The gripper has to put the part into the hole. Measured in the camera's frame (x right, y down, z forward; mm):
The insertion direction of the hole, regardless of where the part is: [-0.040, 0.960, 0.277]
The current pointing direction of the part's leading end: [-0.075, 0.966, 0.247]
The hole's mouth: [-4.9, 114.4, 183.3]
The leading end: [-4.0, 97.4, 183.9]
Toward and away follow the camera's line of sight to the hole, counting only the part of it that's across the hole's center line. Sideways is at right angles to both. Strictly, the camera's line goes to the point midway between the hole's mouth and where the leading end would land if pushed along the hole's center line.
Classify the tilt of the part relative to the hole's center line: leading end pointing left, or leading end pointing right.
Left

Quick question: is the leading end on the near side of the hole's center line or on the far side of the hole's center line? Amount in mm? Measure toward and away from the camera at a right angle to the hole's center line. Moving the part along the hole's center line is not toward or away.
Far side, 5.3 mm

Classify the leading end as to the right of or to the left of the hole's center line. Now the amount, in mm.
Right, 0.1 mm

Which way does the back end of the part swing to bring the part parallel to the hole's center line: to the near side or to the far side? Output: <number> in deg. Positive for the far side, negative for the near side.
-2
